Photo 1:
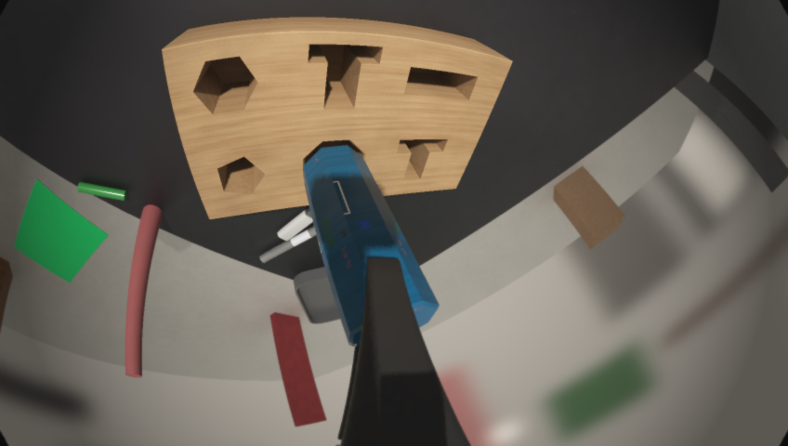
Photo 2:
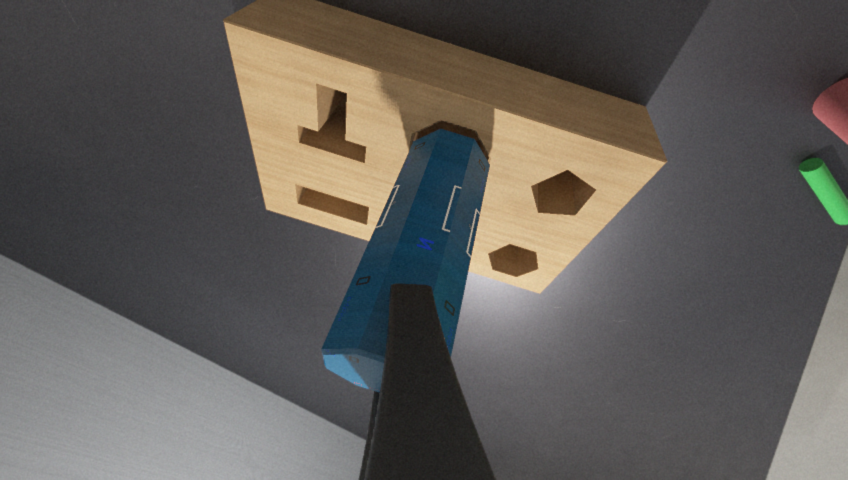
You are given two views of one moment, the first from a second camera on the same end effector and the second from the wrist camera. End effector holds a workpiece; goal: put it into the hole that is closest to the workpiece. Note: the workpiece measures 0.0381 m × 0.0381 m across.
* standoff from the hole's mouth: 3.6 mm
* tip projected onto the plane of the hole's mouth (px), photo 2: [449, 159]
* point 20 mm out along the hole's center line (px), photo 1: [340, 187]
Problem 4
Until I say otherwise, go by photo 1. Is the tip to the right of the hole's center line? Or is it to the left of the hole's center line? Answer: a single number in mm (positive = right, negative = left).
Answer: -1.2
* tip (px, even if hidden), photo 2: [448, 163]
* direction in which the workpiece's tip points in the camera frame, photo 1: [-0.37, -0.72, 0.59]
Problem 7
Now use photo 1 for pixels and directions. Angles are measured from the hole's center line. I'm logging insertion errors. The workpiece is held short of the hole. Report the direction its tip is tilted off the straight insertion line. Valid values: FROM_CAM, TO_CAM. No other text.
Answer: FROM_CAM
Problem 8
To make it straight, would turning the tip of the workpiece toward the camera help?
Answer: Yes
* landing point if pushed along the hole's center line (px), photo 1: [332, 167]
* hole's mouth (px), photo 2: [447, 159]
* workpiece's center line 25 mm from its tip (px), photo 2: [437, 199]
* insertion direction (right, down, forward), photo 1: [-0.34, -0.76, 0.56]
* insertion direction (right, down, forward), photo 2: [0.22, -0.74, 0.64]
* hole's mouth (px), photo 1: [334, 166]
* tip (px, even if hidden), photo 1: [333, 170]
